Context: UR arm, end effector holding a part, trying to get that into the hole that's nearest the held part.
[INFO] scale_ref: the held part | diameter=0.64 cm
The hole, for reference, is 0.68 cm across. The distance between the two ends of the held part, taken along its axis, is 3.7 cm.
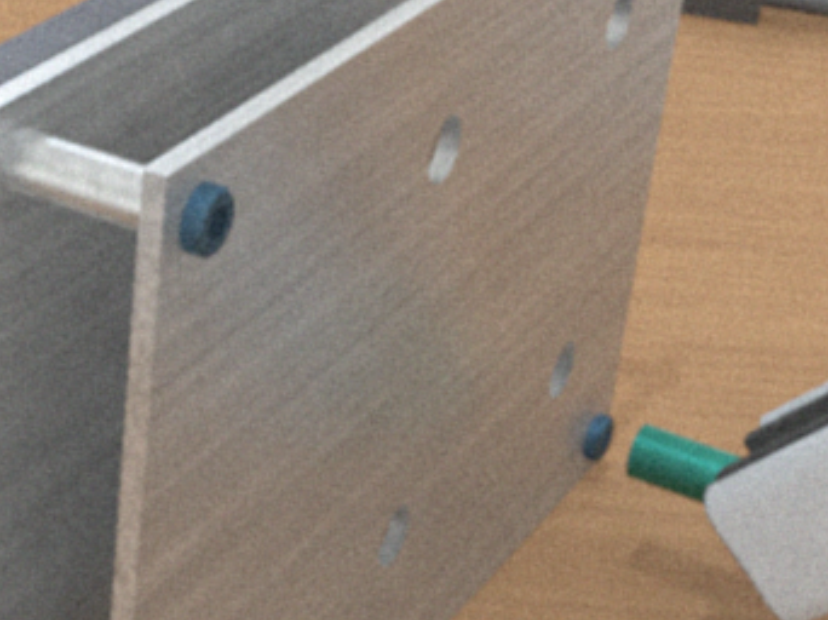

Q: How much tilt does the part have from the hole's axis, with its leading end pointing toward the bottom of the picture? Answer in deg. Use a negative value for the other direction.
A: -1
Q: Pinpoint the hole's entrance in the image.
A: (562, 369)
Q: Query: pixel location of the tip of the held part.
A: (637, 450)
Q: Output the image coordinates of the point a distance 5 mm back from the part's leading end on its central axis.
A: (679, 465)
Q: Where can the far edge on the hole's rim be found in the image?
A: (570, 372)
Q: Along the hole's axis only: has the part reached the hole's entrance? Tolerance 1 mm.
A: no
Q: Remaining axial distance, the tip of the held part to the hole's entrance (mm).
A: 11.5 mm
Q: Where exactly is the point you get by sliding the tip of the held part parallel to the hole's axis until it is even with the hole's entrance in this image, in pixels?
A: (544, 418)
